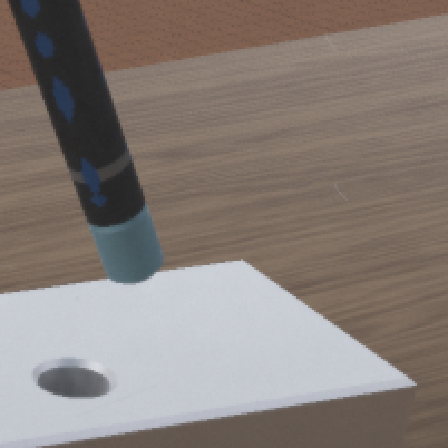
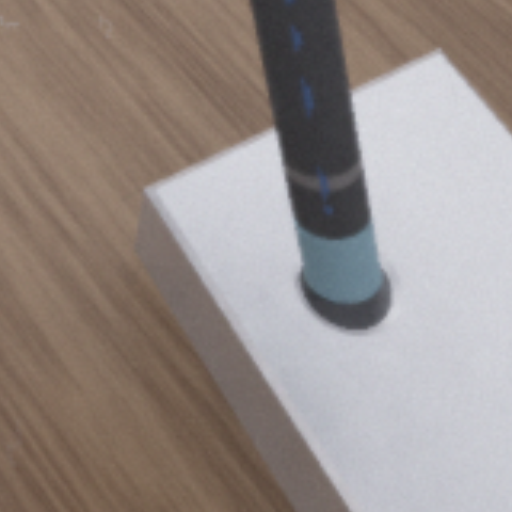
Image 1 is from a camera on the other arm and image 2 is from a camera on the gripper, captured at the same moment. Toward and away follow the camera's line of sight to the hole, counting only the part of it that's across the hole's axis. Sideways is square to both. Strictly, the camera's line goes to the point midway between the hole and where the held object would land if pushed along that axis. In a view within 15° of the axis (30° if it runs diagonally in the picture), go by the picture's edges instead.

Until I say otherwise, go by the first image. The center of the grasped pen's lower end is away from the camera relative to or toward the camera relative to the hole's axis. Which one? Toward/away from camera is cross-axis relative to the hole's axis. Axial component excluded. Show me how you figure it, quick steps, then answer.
The first image: bottom at (136, 270), hole at (74, 377)
The second image: bottom at (343, 279), hole at (347, 282)
Let g be the gap along the axis, d the offset away from the first image's camera, and s the offset to the right in the first image
s ≈ 6.8 mm
In the first image it looks 15.5 mm out along the axis: 0.88 g + 0.47 d - 0.01 s = 15.5
In the second image it looks -0.4 mm across the axis (right is positive): 0.88 d + 0.48 s = -0.4
Solving: g = 19.9 mm, d = -4.2 mm
Answer: Toward
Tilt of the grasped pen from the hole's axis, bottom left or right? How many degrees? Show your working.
Bottom at (136, 270)
30 mm back along its center line: (73, 87)
If it were straight, that would be at (164, 56)
The difference has a component of 86.3 px left
At about 8.12 px/mm, that's 86.3 / 8.12 = 10.6 mm
Its rear end leans asin(10.6 / 30) = 21° that way, so its bottom points right
Answer: Right, 21°
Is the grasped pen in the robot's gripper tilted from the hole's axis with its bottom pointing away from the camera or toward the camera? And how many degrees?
Away, 13°
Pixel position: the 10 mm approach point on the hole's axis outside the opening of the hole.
(81, 317)
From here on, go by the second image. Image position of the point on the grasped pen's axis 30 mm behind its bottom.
(306, 75)
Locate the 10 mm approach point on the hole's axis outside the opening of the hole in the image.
(360, 253)
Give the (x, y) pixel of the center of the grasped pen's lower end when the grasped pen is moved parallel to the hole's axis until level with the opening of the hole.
(317, 336)
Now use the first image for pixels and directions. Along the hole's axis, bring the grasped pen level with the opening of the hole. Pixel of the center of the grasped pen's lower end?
(120, 396)
